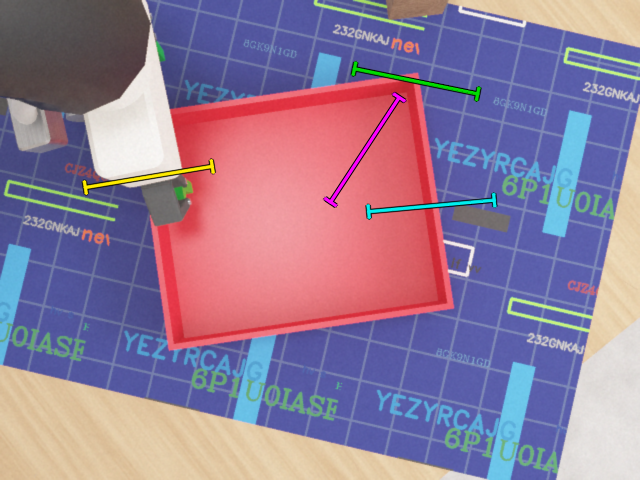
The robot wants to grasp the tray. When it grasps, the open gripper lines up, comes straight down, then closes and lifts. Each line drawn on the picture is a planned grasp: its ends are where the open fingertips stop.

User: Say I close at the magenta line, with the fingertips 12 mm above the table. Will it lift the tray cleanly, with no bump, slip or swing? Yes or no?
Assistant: No
